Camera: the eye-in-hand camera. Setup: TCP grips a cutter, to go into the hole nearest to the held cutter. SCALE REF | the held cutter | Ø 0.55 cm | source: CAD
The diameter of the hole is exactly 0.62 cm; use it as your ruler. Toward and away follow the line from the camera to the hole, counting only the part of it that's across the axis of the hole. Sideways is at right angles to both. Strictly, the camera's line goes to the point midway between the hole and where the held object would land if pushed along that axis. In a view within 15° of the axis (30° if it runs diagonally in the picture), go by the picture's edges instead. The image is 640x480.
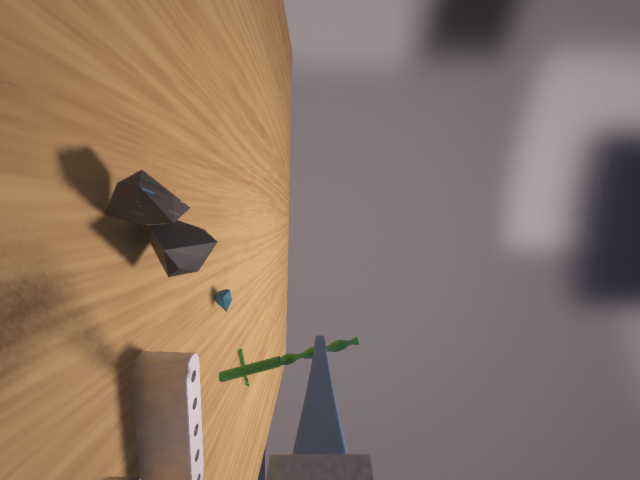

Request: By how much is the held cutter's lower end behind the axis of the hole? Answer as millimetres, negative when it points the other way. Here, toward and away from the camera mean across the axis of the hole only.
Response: 0
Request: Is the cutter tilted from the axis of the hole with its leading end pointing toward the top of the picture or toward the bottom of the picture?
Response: Down
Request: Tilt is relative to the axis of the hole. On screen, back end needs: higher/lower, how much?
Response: Lower, 14°
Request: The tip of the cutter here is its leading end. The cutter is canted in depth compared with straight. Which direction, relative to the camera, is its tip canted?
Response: Away from the camera
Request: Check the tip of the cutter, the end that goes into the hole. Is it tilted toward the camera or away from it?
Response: Away from it
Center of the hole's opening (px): (193, 376)
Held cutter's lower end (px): (220, 377)
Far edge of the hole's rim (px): (195, 376)
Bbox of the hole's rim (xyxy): [191, 370, 196, 382]
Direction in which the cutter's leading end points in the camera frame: [-0.95, 0.30, 0.12]
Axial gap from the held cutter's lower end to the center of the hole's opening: 15 mm
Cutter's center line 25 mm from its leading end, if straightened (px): (266, 378)
